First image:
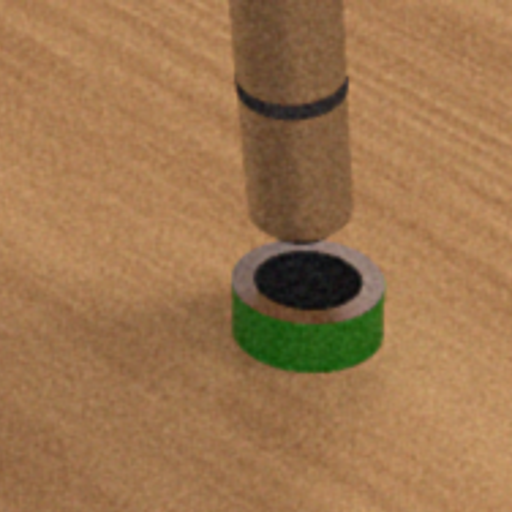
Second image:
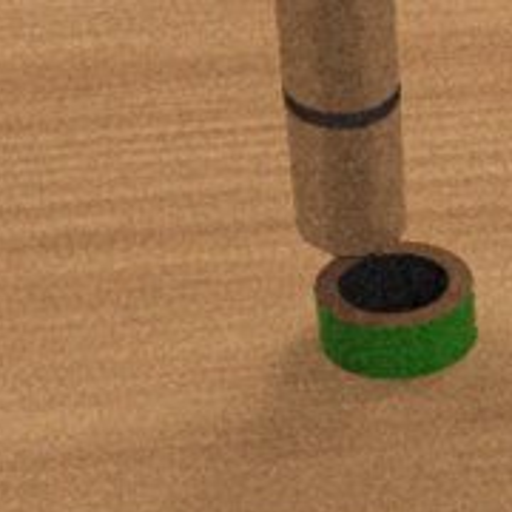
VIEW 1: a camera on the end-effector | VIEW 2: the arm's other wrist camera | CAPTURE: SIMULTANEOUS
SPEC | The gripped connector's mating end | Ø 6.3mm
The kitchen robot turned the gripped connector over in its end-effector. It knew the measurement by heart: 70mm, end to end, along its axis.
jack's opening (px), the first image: (308, 280)
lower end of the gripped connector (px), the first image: (301, 221)
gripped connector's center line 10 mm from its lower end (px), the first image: (290, 70)
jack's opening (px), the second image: (393, 283)
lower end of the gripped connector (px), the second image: (352, 234)
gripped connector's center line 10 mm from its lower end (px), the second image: (340, 77)
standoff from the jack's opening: 2 mm
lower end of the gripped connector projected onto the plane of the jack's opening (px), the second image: (356, 273)
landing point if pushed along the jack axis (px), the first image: (301, 258)
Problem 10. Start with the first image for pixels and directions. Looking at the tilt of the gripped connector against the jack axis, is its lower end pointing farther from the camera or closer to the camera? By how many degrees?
farther, 6°
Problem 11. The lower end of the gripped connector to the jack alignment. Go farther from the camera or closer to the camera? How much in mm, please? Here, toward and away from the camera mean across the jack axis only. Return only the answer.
closer, 2 mm
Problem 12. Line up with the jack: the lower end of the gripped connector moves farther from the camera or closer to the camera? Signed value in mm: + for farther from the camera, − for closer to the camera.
-2
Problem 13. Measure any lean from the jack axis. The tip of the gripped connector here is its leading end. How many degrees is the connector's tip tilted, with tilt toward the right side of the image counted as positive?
4°
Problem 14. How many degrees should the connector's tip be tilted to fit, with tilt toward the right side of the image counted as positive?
-4°
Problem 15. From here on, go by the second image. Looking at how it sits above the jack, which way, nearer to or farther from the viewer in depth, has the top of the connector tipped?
Toward the viewer
